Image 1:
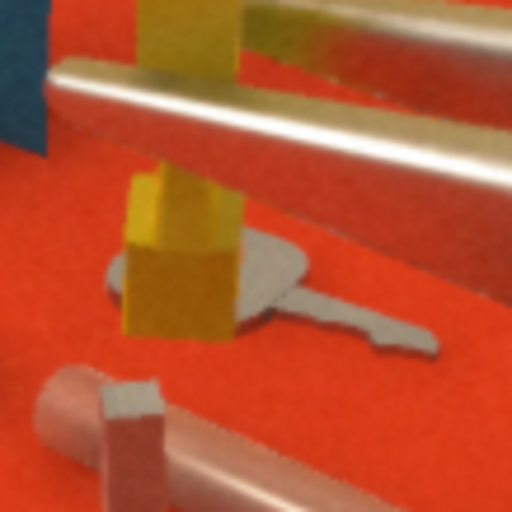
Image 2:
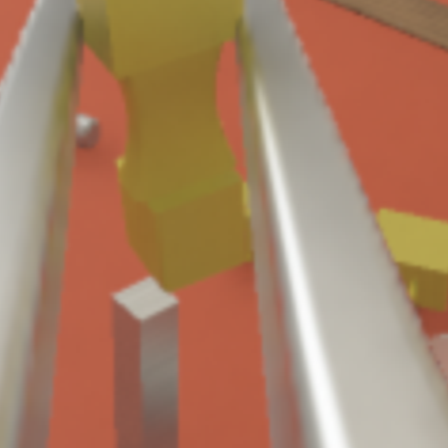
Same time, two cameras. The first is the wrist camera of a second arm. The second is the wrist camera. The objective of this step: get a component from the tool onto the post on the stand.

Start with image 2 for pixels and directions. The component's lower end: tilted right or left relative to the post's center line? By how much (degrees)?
5° right
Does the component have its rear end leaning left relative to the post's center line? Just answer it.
Yes
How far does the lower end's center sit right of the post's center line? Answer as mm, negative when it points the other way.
+4.7
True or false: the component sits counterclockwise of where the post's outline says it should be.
False.
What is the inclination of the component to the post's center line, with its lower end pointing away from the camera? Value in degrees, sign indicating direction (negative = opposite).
+5
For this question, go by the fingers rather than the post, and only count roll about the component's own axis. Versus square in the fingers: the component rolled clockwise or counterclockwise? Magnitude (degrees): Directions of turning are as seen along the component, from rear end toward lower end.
26° counterclockwise
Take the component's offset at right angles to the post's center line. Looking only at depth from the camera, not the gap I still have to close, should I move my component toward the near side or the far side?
Toward the far side.
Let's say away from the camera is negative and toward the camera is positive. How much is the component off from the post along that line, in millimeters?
+2.9 mm
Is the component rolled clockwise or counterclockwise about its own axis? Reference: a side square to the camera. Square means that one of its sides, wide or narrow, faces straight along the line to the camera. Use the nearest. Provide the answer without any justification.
Counterclockwise
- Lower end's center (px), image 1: (182, 306)
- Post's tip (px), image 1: (131, 399)
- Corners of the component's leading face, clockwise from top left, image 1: (131, 268), (240, 275), (234, 345), (121, 338)
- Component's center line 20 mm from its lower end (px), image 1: (188, 138)
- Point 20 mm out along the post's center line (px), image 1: (128, 223)
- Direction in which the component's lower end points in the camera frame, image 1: [-0.11, 0.77, 0.63]
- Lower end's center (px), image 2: (186, 251)
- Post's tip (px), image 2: (145, 298)
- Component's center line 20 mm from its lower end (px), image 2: (171, 107)
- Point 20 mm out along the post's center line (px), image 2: (144, 154)
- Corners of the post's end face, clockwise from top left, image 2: (112, 295), (149, 277), (179, 301), (140, 320)
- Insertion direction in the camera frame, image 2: [0.00, 0.89, 0.45]
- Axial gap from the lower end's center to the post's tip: 9.0 mm
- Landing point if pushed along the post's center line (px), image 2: (186, 314)
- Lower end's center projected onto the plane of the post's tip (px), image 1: (182, 382)
